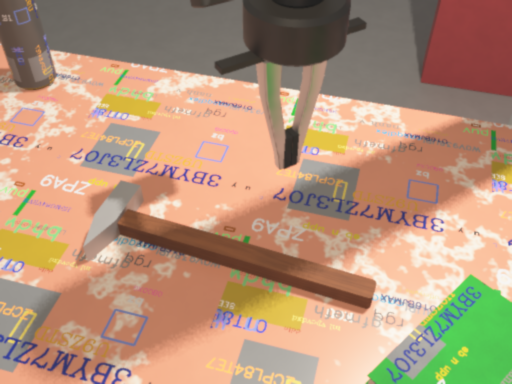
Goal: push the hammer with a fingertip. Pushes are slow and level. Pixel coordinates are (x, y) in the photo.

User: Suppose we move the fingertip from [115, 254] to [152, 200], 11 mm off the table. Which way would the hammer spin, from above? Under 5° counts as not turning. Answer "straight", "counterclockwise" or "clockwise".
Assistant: counterclockwise
